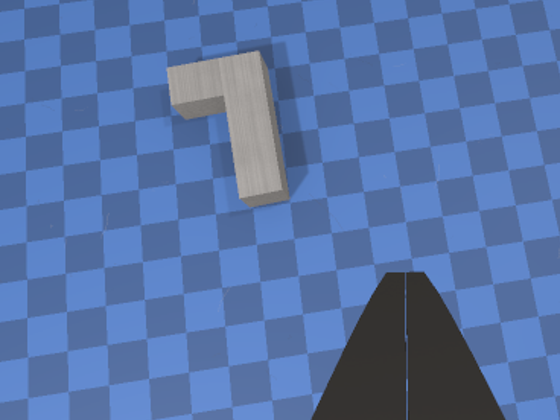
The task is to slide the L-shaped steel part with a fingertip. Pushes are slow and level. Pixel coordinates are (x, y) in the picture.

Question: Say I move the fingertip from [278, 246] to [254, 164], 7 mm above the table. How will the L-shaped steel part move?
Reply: It slides along with almost no turn.
